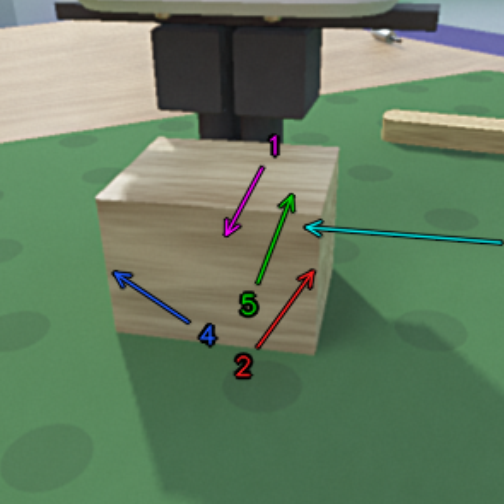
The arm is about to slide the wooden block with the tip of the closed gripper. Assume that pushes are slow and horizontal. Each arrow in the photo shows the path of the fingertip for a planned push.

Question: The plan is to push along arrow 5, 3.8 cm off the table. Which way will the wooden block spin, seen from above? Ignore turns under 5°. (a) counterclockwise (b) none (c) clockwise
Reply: a
